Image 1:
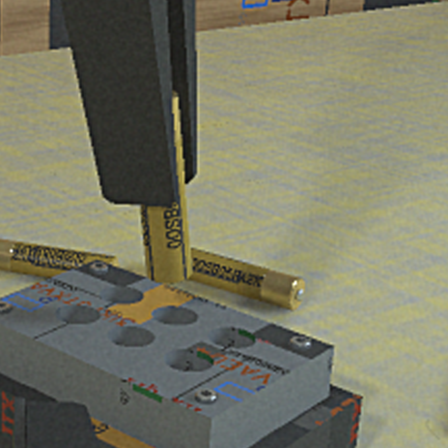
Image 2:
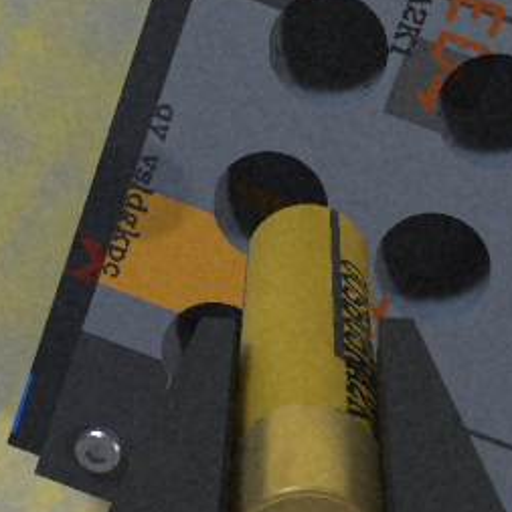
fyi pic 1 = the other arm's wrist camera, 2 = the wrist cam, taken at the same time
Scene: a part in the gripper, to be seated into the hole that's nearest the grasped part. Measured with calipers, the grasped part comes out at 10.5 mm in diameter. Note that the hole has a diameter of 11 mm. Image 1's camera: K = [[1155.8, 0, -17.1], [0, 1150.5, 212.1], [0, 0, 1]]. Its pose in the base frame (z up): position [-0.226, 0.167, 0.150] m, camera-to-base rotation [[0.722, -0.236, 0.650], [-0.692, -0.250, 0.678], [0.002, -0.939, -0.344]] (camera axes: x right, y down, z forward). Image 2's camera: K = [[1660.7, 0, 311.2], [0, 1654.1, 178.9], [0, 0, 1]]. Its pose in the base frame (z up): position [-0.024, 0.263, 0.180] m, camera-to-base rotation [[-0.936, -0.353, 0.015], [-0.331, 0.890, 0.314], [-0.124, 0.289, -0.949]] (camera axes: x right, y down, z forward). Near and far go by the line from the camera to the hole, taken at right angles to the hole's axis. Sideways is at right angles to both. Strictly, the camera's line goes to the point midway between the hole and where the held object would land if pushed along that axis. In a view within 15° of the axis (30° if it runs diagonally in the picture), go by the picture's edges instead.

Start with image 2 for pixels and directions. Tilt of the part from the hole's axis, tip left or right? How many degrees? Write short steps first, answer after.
Tip at [307, 257]
30 mm back along its center line: [307, 440]
If it were straight, that would be at [252, 400]
The difference has a component of 66.3 px right
At about 14.26 px/mm, that's 66.3 / 14.26 = 4.6 mm
Its tail end leans asin(4.6 / 30) = 9° that way, so its tip points left
Answer: left, 9°

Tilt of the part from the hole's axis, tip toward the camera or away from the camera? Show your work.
Tip at [307, 257]
30 mm back along its center line: [307, 440]
If it were straight, that would be at [252, 400]
The difference has a component of 18.3 px away from the camera
At about 12.87 px/mm, that's 18.3 / 12.87 = 1.4 mm
Its tail end leans asin(1.4 / 30) = 3° that way, so its tip points toward the camera
Answer: toward

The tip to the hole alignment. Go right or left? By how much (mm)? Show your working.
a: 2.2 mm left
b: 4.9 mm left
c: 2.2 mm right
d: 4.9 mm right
Tip at [307, 257], hole at [270, 207]
Gap along the axis ≈ 12.6 mm
Pushed straight in, it lands at [324, 212]
Its miss has a component of 51.5 px right
Scale that way ≈ 10.59 px/mm
Offset = 51.5 / 10.59 = 4.9 mm
Answer: b
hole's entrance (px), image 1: [174, 315]
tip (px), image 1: [169, 274]
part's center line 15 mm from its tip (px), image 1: [164, 215]
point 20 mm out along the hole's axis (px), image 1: [179, 237]
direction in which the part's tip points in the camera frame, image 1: [0.15, 0.90, 0.40]
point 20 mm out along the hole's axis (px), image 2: [235, 280]
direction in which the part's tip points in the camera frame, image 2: [0.00, -0.39, 0.92]
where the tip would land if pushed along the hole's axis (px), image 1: [166, 323]
